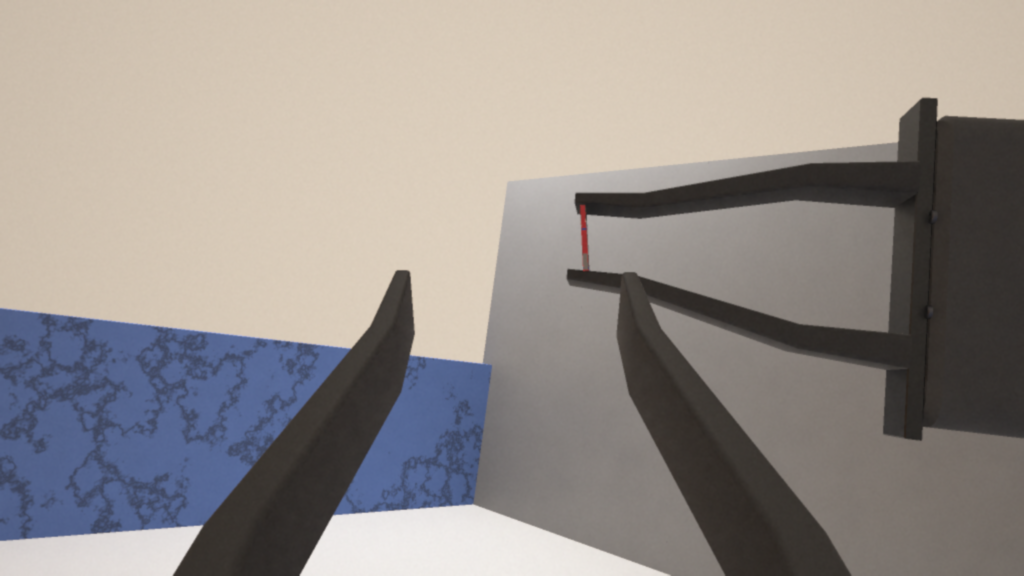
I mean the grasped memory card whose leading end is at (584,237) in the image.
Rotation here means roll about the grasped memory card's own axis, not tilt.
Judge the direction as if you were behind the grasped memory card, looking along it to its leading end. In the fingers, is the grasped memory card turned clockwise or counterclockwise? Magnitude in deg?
Clockwise, 9 deg
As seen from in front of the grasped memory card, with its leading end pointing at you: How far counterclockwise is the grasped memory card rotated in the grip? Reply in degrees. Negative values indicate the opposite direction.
9
